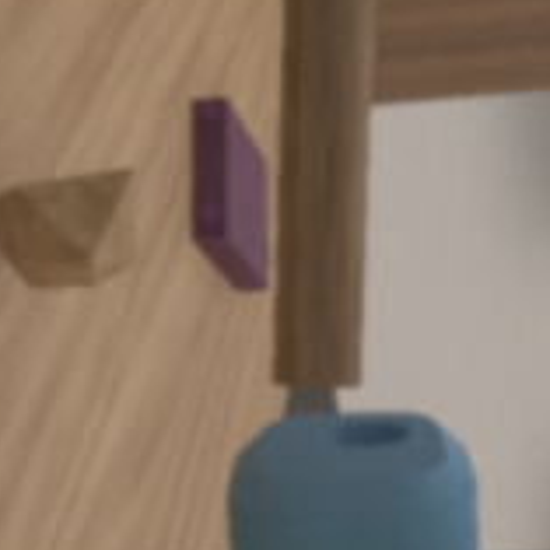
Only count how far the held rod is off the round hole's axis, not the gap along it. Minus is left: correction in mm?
4 mm

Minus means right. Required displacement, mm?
-4 mm

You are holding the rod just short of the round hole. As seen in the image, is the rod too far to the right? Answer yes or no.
No

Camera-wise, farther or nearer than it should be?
Nearer

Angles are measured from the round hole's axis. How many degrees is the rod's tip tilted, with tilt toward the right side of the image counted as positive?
-4°

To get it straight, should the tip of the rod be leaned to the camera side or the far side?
Lean it 10° to the far side.

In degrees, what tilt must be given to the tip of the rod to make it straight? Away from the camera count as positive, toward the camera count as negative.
+10°
